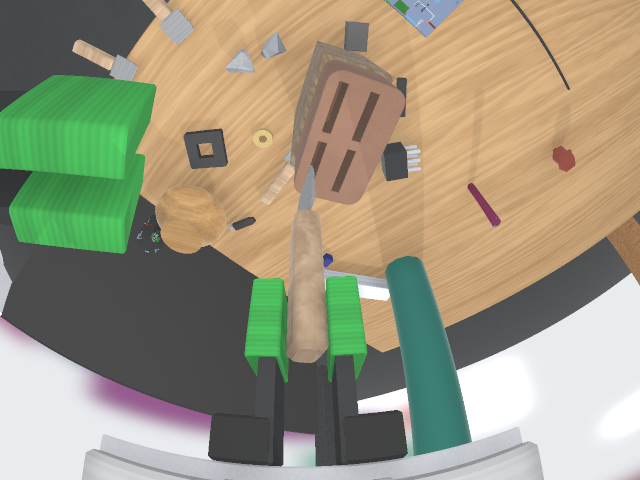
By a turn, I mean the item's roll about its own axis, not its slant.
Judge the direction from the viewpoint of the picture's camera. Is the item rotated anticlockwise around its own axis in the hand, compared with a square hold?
No
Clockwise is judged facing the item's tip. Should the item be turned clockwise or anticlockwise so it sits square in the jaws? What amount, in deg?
18 degrees clockwise
